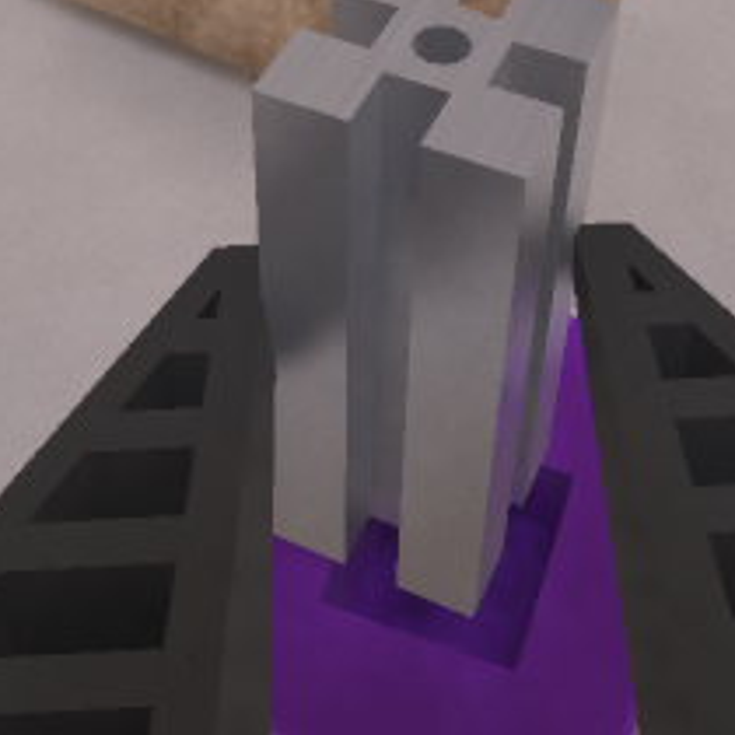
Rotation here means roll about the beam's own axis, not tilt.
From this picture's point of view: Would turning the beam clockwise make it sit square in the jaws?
No

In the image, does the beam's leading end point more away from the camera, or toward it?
Away

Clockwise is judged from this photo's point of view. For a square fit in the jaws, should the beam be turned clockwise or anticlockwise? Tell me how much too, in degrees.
26° anticlockwise
